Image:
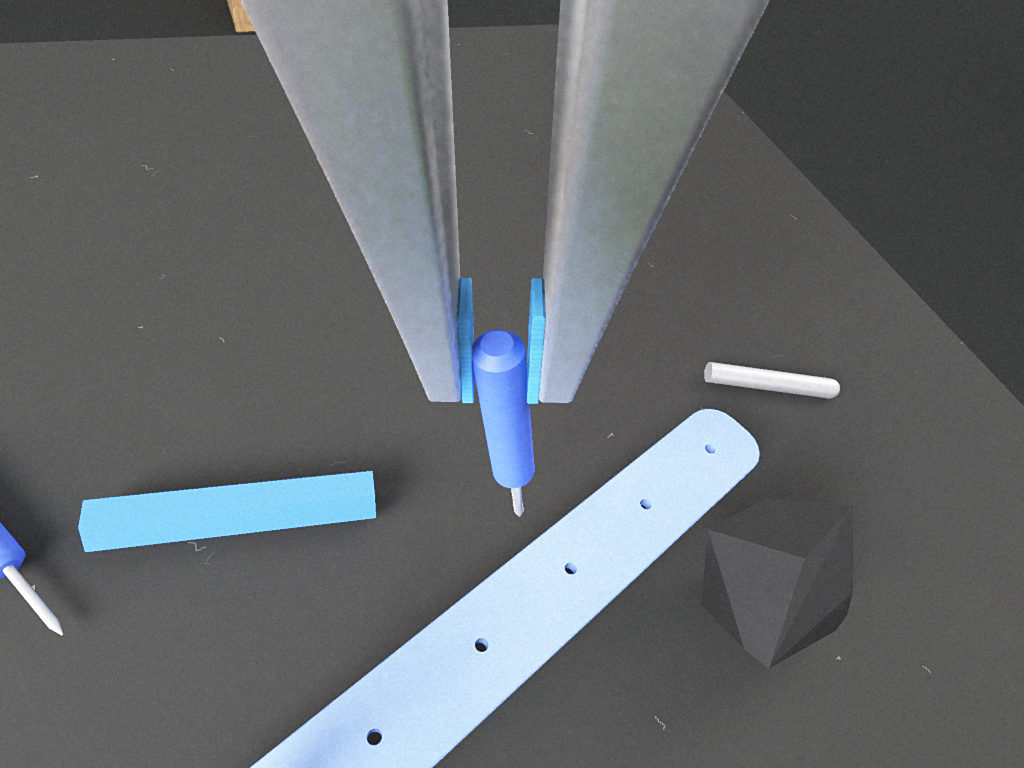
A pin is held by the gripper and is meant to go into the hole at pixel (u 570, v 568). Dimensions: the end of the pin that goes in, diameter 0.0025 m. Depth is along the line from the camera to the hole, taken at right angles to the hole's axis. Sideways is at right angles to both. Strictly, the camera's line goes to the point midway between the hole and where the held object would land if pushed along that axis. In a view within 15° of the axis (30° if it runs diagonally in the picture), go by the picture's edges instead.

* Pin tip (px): (519, 516)
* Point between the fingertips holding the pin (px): (500, 384)
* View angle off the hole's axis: 26 deg
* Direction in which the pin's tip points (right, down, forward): [0.07, 0.58, 0.81]
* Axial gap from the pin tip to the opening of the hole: 7.7 mm
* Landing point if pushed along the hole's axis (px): (515, 528)
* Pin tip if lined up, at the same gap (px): (577, 557)
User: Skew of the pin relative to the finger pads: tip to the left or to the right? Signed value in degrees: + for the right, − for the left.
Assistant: +5
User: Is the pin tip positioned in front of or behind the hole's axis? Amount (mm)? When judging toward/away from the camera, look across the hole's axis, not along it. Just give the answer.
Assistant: Behind, 3.0 mm
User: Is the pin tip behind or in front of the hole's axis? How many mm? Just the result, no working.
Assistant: Behind, 3.0 mm
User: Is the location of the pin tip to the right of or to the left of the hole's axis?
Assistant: Left
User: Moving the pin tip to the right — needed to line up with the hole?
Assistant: Yes
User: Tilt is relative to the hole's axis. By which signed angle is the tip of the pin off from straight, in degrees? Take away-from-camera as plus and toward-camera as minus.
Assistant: +7°
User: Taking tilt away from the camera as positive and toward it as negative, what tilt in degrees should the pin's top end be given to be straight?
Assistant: +7°
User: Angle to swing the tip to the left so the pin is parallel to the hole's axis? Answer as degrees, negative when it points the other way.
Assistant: +11
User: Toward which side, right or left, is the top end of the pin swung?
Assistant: left
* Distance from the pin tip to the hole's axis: 18.6 mm
